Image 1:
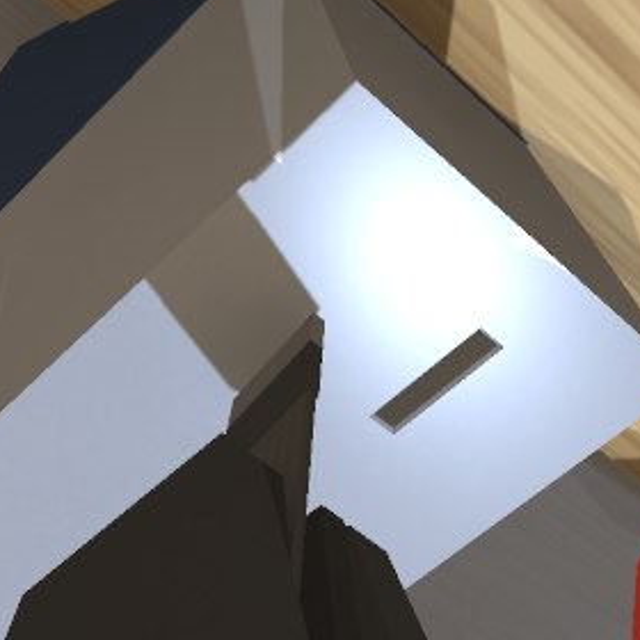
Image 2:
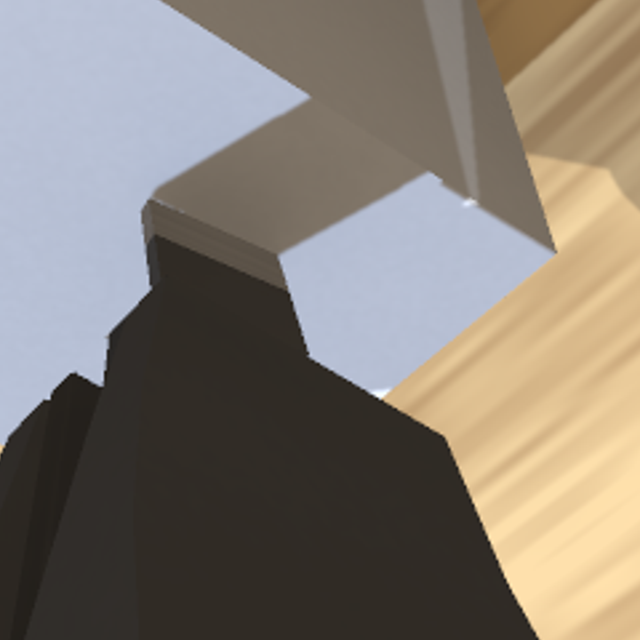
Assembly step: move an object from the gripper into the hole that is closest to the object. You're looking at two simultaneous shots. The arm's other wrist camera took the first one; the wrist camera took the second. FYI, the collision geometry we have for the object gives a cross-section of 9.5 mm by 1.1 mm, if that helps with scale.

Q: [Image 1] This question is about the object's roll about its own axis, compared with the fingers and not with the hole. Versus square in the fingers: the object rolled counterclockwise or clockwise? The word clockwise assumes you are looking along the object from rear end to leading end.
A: Counterclockwise
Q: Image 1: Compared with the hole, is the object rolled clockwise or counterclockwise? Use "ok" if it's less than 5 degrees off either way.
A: Counterclockwise
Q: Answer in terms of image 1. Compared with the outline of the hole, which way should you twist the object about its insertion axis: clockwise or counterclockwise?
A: Twist it clockwise.
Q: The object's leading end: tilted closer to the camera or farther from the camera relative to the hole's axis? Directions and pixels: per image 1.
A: Farther
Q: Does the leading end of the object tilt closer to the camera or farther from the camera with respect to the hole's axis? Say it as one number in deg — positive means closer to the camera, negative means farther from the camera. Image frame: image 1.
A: -12.1
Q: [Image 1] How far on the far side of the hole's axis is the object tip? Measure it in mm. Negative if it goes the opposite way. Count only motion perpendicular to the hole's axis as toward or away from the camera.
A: -6.2
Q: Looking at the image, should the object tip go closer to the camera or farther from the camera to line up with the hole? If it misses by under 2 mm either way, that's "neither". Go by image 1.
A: Farther
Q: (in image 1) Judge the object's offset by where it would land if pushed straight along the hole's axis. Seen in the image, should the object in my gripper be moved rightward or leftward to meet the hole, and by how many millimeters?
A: Rightward, 10.9 mm
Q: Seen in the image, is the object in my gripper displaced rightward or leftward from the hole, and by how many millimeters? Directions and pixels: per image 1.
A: Leftward, 10.9 mm
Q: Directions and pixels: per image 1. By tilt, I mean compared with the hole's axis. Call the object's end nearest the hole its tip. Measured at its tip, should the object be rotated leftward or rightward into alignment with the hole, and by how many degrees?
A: Leftward, 8.2°
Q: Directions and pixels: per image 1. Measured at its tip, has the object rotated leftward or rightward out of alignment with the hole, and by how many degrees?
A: Rightward, 8.2°
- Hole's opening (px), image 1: (435, 382)
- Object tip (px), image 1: (278, 360)
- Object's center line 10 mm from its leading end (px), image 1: (265, 440)
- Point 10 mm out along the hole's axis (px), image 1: (473, 483)
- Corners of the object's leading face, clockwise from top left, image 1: (313, 311), (325, 320), (244, 407), (233, 398)
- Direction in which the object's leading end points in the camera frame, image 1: [0.15, -0.27, 0.95]
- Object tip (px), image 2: (210, 233)
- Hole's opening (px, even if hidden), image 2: (183, 361)
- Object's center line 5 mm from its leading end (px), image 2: (220, 279)
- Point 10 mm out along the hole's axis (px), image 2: (177, 495)
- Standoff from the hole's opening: 0.7 mm
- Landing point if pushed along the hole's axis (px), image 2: (210, 225)
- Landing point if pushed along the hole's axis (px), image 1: (277, 354)
